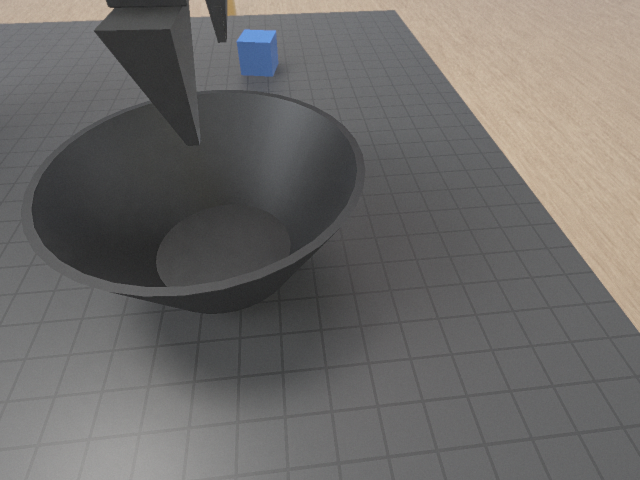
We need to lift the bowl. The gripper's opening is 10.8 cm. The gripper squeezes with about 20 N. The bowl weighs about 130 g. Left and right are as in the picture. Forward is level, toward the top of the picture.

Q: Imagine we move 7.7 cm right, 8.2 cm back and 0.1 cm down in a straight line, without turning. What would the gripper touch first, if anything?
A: Nothing
